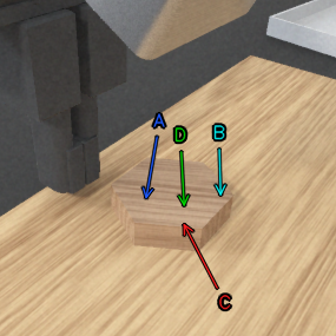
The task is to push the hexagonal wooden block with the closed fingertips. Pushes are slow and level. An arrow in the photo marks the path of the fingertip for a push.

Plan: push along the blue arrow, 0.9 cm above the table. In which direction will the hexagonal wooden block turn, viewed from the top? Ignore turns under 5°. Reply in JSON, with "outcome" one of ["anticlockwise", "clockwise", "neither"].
{"outcome": "anticlockwise"}
